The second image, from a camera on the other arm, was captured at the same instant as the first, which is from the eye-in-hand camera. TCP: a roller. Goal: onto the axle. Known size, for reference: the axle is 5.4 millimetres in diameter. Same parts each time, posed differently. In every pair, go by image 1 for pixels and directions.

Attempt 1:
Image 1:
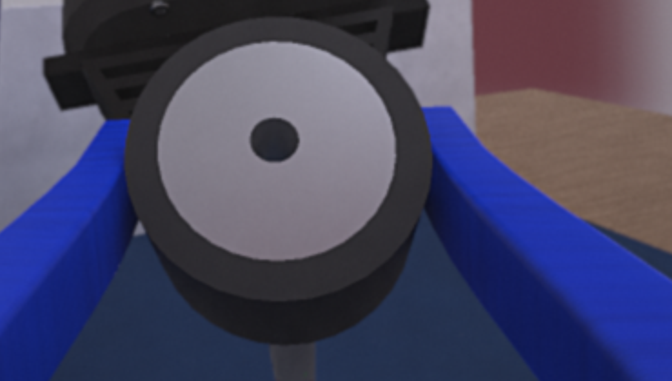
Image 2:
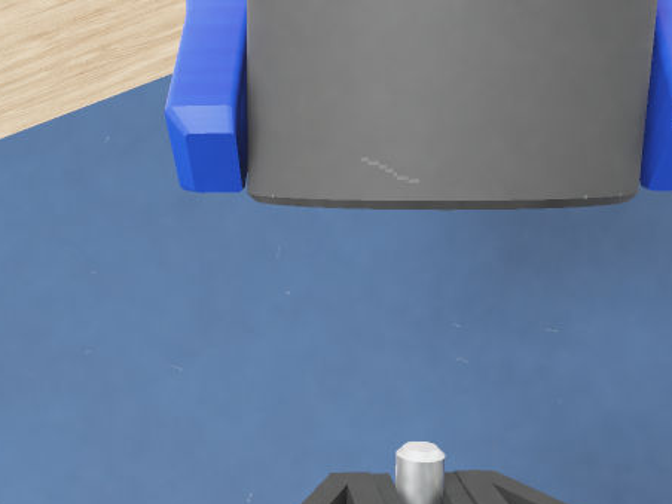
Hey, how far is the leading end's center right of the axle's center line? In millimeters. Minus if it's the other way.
0.0
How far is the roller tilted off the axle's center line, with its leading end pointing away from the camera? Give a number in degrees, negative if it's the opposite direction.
0

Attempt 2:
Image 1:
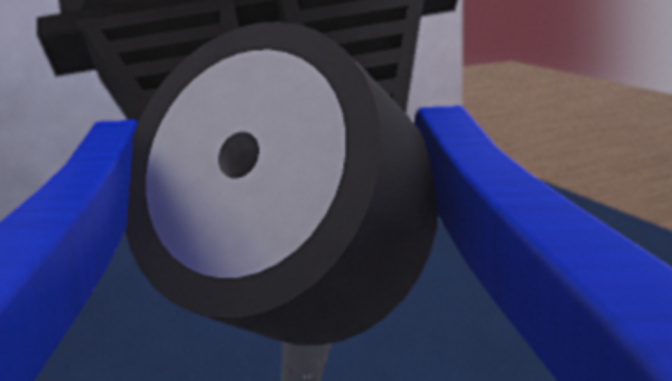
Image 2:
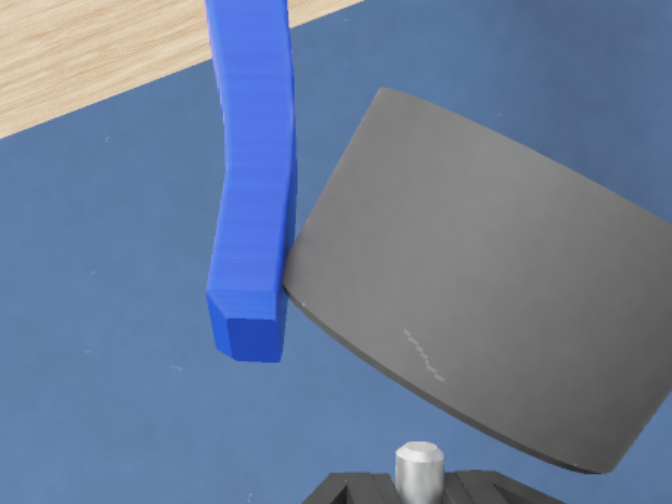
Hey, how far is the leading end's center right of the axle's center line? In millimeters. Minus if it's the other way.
-1.8
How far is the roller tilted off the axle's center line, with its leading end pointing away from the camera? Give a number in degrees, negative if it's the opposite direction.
6
